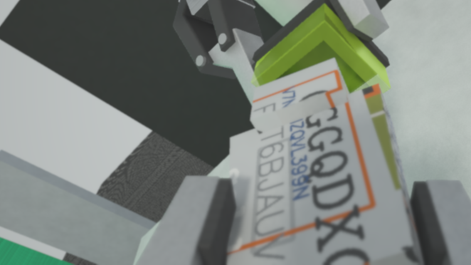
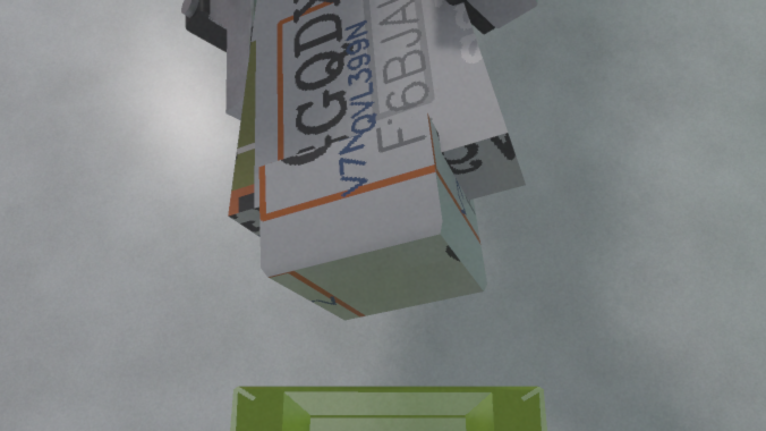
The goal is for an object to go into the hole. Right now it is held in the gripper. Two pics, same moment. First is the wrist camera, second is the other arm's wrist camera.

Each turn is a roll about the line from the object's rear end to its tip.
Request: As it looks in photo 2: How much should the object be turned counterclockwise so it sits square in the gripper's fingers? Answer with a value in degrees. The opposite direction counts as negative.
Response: 21.6
